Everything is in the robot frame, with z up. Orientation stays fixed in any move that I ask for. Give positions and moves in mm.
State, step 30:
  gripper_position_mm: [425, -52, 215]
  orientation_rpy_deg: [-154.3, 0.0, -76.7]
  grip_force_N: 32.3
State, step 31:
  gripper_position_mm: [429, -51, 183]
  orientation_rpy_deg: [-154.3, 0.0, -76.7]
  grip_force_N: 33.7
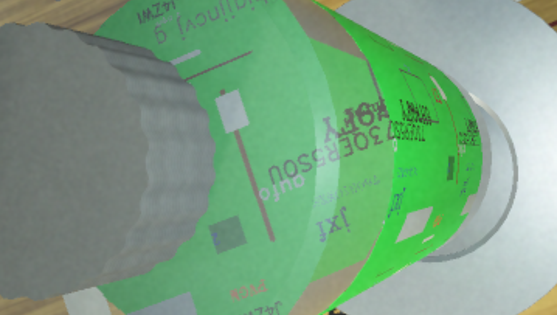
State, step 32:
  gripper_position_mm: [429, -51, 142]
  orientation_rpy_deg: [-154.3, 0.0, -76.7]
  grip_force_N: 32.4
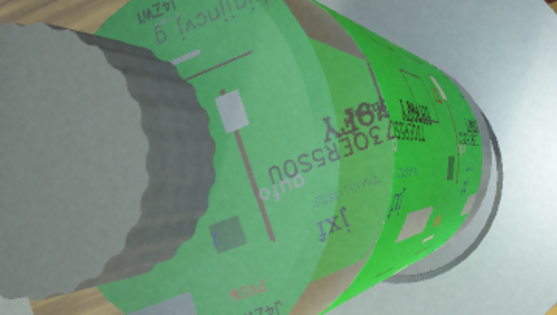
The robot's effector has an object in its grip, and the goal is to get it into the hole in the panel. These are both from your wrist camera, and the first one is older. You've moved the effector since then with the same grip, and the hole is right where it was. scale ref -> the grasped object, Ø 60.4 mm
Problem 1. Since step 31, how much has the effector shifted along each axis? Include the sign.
[0, 0, -41]
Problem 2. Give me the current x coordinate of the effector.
429 mm
